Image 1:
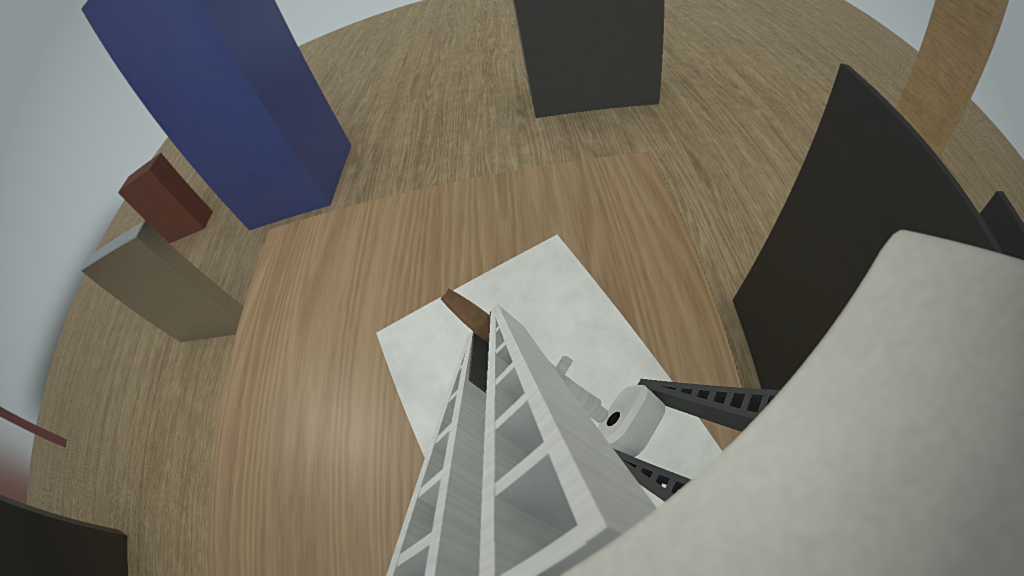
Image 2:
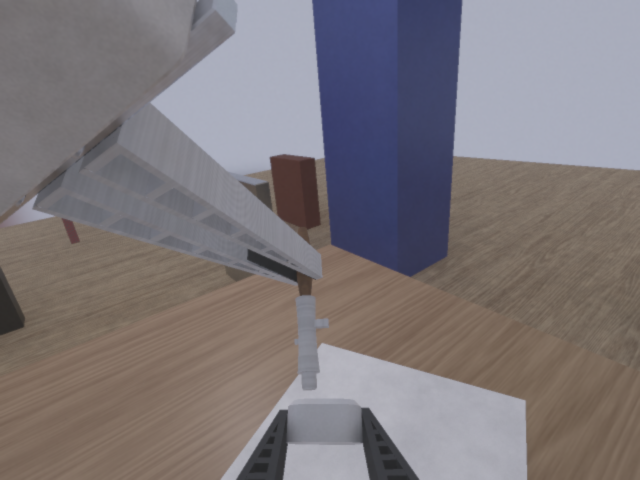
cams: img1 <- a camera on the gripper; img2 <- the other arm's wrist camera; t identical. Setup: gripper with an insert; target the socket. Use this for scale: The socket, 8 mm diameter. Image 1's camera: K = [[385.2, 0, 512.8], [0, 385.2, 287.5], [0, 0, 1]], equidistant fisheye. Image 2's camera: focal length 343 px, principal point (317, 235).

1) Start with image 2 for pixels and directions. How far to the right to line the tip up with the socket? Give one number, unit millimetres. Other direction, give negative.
2.3

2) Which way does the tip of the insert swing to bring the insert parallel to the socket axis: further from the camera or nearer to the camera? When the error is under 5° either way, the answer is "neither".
neither

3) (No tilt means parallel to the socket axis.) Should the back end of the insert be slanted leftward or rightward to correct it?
It should be slanted rightward.

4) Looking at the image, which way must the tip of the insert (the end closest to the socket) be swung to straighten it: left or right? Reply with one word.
left
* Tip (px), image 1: (603, 416)
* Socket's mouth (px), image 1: (613, 418)
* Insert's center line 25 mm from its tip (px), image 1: (563, 386)
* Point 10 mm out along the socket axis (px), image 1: (598, 406)
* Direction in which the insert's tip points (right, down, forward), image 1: [0.75, 0.63, 0.19]
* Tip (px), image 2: (309, 389)
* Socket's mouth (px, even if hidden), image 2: (314, 401)
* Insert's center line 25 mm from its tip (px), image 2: (307, 334)
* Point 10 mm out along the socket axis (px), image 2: (314, 378)
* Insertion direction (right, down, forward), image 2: [-0.01, 0.83, -0.56]
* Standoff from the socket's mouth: 5.0 mm
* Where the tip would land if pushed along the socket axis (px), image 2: (309, 401)
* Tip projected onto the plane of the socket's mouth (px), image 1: (610, 423)
